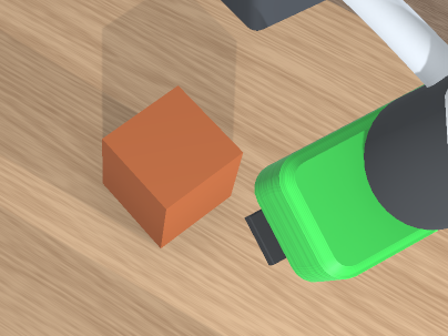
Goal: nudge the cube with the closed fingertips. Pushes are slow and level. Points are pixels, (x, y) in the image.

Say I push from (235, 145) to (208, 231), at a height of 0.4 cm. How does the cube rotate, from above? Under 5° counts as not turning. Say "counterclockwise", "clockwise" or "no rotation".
clockwise
